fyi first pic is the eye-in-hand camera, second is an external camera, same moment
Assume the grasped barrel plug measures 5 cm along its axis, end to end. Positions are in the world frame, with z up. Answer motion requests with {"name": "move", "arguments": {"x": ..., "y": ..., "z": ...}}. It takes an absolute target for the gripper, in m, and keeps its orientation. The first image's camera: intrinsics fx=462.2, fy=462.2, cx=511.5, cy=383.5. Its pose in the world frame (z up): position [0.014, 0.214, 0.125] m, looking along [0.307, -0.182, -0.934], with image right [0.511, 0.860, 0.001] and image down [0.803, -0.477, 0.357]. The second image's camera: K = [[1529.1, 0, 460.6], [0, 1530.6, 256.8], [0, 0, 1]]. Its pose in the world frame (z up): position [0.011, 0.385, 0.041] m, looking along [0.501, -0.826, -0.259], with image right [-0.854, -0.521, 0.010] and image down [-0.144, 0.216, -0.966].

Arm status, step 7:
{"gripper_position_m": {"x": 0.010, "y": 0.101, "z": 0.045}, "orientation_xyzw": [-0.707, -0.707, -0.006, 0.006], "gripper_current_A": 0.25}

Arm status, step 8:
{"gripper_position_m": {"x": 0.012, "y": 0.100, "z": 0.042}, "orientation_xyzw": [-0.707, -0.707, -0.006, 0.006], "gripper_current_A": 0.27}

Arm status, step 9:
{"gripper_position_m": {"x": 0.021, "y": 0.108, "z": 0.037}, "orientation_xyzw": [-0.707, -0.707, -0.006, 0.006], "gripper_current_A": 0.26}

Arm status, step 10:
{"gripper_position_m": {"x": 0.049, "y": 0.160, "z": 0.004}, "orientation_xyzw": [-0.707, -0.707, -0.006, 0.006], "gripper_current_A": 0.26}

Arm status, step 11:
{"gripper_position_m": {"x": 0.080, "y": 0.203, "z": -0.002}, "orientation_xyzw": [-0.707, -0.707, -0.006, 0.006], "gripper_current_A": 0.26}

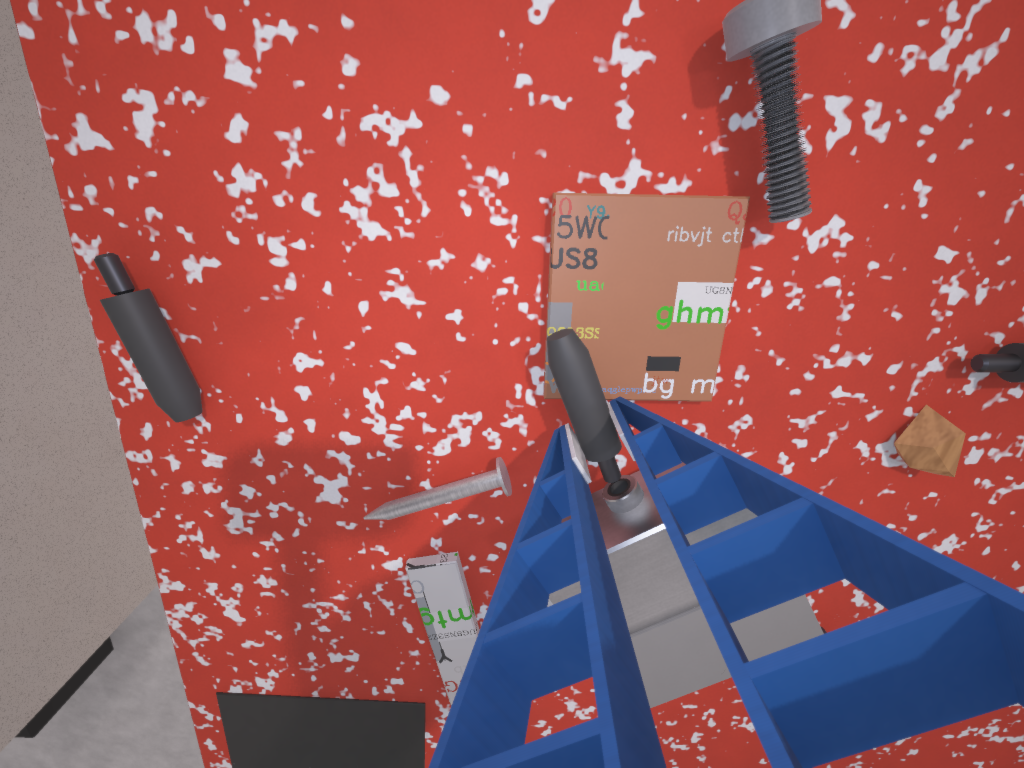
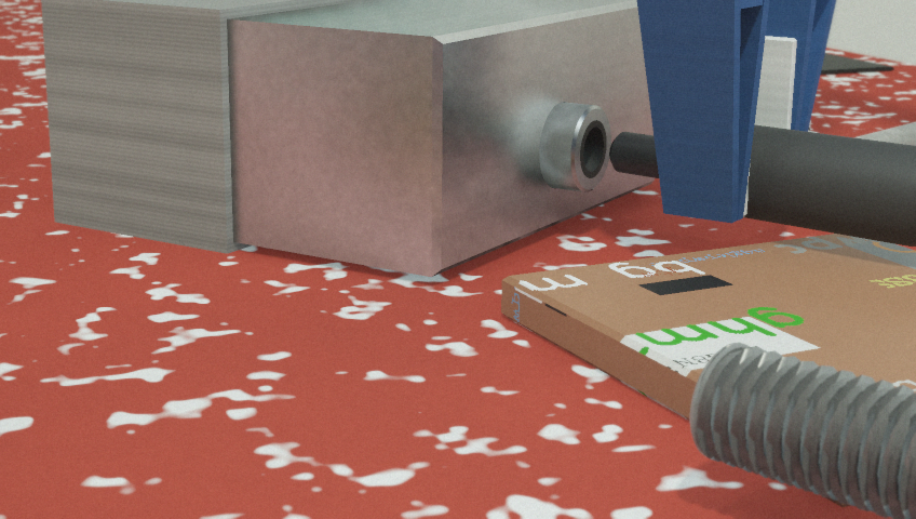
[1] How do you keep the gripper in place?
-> {"name": "move", "arguments": {"x": 0.080, "y": 0.203, "z": -0.002}}
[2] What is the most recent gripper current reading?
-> 0.26 A
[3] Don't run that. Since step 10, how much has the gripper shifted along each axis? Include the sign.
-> {"x": 0.031, "y": 0.043, "z": -0.006}
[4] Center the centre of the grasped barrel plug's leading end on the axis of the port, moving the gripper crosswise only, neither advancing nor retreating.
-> {"name": "move", "arguments": {"x": 0.080, "y": 0.203, "z": -0.002}}
